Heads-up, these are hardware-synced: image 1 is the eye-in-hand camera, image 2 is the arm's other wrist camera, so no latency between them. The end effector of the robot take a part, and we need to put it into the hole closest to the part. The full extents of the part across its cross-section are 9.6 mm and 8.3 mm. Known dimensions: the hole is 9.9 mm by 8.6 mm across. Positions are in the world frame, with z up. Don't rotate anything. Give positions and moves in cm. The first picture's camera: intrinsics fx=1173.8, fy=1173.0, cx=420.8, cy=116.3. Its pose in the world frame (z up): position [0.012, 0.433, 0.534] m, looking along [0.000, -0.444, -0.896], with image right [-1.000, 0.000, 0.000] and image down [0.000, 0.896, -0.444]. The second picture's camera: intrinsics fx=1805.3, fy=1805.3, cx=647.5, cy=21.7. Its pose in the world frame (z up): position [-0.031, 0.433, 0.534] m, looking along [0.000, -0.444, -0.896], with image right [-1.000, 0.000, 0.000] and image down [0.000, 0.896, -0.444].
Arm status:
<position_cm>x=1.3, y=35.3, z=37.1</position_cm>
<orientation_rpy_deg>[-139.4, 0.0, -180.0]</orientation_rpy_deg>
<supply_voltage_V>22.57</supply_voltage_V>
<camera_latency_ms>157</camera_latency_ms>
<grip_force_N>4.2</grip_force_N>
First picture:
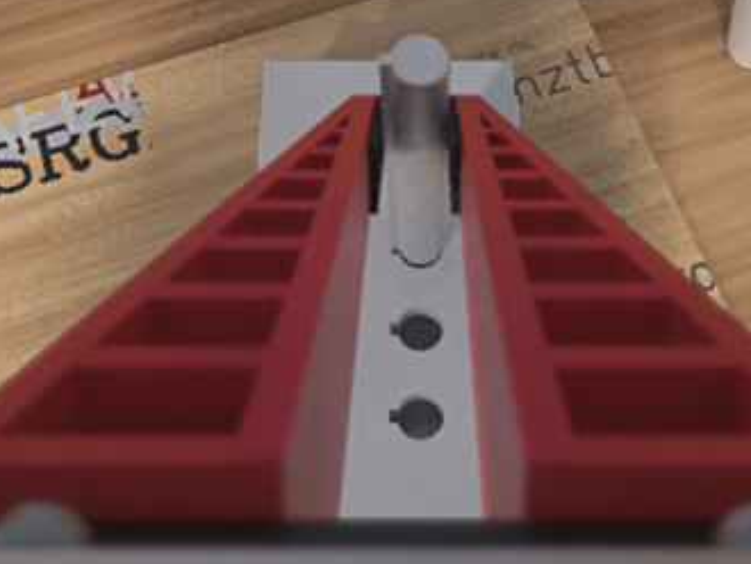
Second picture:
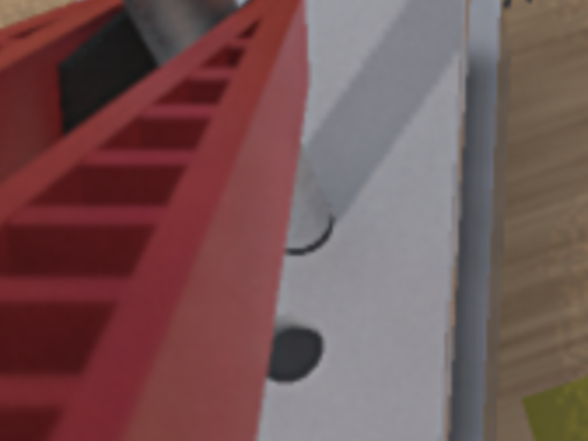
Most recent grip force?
4.2 N

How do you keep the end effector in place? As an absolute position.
x=1.3, y=35.3, z=37.1
